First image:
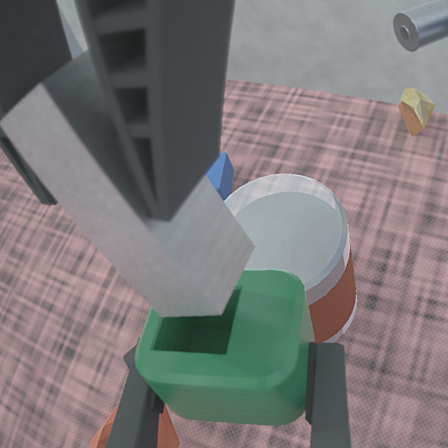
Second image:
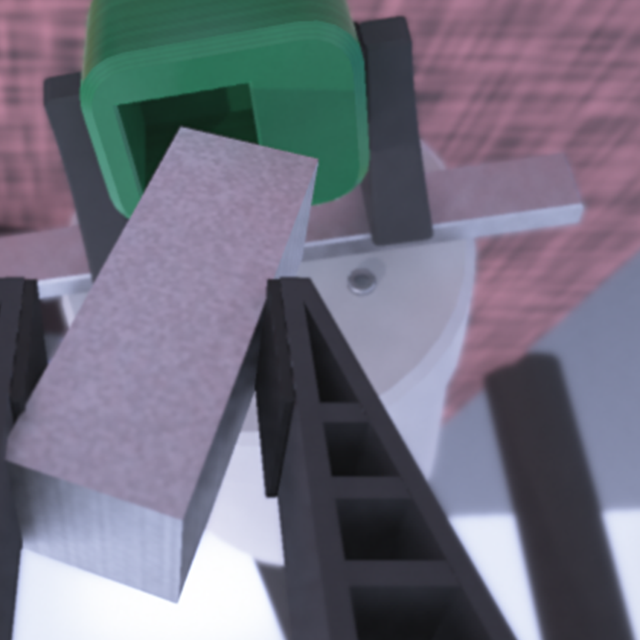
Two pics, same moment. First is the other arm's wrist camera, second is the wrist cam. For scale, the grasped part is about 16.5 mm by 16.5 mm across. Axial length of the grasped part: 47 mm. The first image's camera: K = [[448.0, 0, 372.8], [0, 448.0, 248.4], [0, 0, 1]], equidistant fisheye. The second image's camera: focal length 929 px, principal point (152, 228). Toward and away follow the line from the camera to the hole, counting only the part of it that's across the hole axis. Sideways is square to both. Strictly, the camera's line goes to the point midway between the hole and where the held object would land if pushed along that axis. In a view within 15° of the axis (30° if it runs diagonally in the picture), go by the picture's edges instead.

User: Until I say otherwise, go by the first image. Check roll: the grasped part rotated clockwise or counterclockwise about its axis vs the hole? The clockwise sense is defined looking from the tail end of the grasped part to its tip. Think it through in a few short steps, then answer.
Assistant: Across its tip, its midline runs from (189, 315) to (224, 251)
Matched to the hole, that would run from (195, 315) to (217, 252)
So it's rolled about 12° clockwise
=> Clockwise

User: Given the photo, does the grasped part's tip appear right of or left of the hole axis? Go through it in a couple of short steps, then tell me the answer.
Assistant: Tip at (207, 281), hole at (196, 317)
Gap along the axis ≈ 11.2 mm
Pushed straight in, it lands at (222, 316)
Its miss has a component of 23.8 px right
Scale that way ≈ 4.6 px/mm
Offset = 23.8 / 4.6 = 5.2 mm
=> Right

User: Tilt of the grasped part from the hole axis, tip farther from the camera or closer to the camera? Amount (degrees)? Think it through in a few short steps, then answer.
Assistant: If it were straight, the grasped part would be seen about 45° from end-on
It's seen about 60° from end-on
Its tail end leans 60 - 45 = 15° farther from the camera, so its tip points closer to the camera
=> 15 deg closer
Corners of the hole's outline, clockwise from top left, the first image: (172, 286), (240, 287), (225, 353), (151, 348)
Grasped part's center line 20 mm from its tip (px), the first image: (144, 204)
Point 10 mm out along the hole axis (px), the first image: (181, 287)
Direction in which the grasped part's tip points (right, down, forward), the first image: [0.36, 0.69, 0.63]
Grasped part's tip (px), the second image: (243, 195)
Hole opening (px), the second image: (193, 147)
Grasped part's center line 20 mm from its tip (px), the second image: (190, 314)
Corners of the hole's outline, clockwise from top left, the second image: (117, 107), (249, 85), (265, 184), (144, 202)
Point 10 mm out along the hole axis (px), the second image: (196, 198)
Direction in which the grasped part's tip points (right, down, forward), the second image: [0.35, -0.66, 0.66]
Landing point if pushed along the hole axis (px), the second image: (237, 136)

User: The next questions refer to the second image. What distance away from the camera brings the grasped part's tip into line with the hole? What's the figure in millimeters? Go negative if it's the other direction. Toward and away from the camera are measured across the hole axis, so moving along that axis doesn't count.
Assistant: 1.2

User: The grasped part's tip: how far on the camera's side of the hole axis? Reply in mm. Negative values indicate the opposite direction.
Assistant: 1.2
